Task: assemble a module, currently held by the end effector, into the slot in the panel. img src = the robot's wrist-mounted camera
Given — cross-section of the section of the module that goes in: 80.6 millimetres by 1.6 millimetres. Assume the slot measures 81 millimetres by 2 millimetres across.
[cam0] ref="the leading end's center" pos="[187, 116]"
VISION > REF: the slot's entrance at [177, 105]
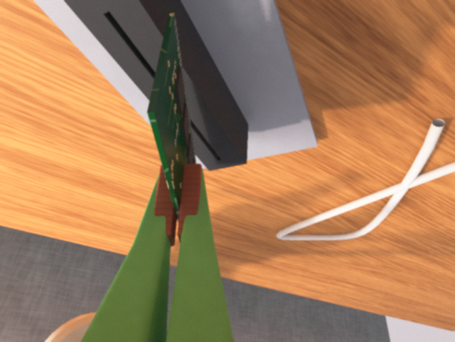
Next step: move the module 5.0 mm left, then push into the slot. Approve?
Not yet. Tilt the module's rear end 3° left and 7° farther from the camera, pivoting on its leading end. Roll it 23° counterclockwise, as seen from its rear end. Then make that move, and slide it straight in.
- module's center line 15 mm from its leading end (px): [185, 144]
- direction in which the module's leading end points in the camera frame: [-0.02, -0.78, 0.63]
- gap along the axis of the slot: 4.5 mm
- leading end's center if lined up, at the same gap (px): [175, 113]
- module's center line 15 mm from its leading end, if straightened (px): [182, 146]
